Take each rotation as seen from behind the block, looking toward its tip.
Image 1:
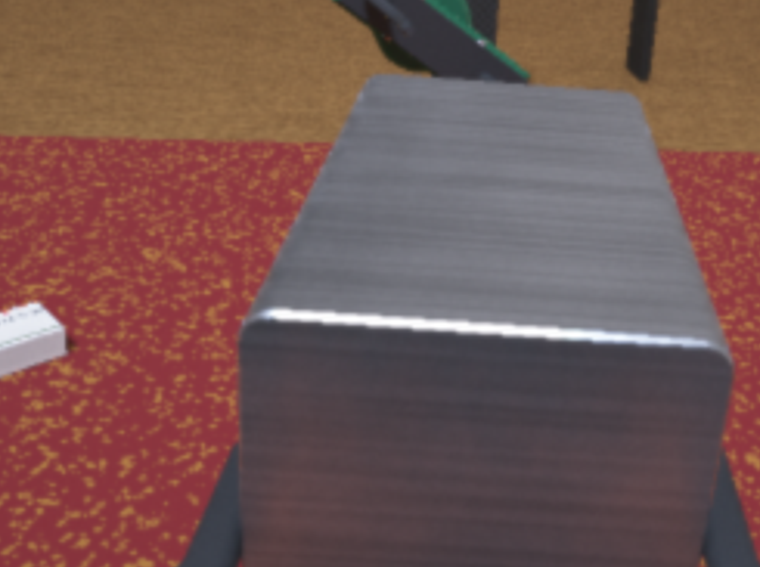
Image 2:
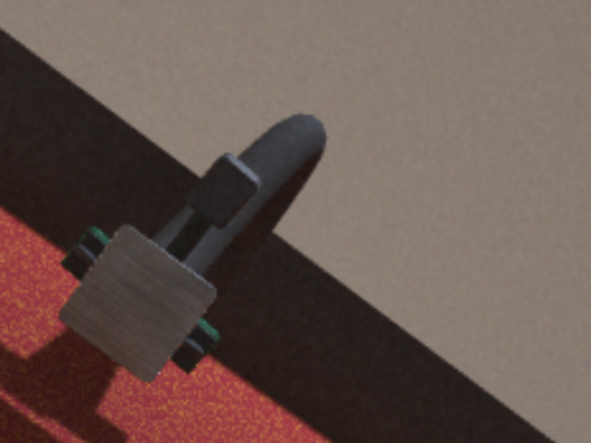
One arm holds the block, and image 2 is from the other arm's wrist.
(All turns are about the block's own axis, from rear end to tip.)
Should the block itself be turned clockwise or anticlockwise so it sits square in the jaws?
anticlockwise
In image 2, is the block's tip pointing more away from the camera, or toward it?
toward
